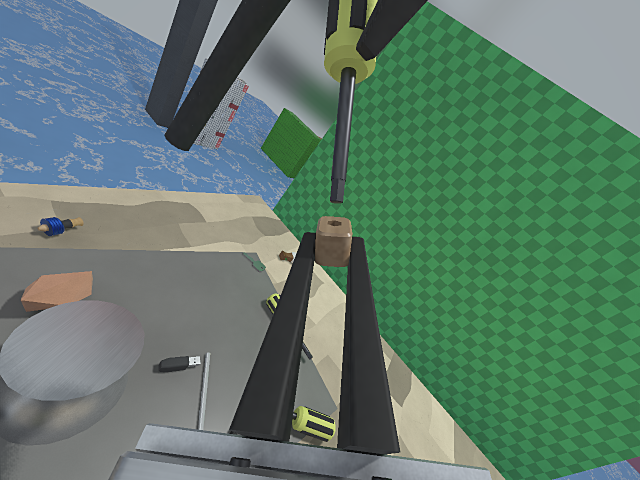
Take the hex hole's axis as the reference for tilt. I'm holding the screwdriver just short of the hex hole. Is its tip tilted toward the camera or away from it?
Toward the camera.
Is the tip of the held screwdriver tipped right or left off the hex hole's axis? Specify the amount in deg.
1 degree left
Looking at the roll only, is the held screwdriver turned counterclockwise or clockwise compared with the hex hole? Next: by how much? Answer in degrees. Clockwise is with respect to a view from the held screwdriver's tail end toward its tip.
Hard to tell from this view: somewhere between 11 degrees clockwise and 20 degrees counterclockwise. A closer look or another angle would help.
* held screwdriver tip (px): [336, 202]
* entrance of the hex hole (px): [334, 223]
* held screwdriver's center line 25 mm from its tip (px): [341, 147]
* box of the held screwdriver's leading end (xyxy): [330, 201, 342, 203]
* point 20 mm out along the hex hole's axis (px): [338, 180]
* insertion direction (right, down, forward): [-0.06, 0.90, 0.44]
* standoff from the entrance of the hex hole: 9.9 mm
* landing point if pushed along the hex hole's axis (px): [334, 223]
